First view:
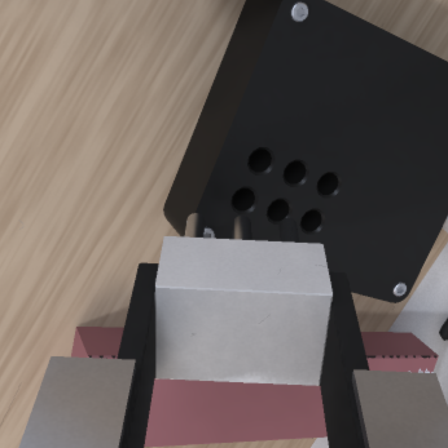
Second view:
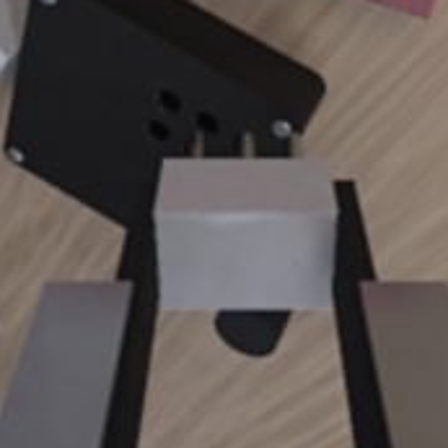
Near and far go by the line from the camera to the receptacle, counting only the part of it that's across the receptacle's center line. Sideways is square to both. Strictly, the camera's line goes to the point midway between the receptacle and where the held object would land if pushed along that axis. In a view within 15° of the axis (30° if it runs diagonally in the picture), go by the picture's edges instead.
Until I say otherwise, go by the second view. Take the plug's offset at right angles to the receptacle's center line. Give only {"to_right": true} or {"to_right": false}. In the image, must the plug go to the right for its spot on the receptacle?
{"to_right": false}

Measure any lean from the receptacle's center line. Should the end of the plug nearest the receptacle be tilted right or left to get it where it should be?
right

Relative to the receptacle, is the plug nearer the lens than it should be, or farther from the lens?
Nearer

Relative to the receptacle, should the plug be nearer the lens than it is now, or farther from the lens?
Farther

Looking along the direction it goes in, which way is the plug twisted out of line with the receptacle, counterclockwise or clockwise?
It's twisted 22.3° counterclockwise out of line.

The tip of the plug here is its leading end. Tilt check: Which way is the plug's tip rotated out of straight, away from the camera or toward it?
The tip is rotated 17.2° away from the camera.

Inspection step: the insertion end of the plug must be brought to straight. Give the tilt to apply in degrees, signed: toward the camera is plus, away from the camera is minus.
17.2°
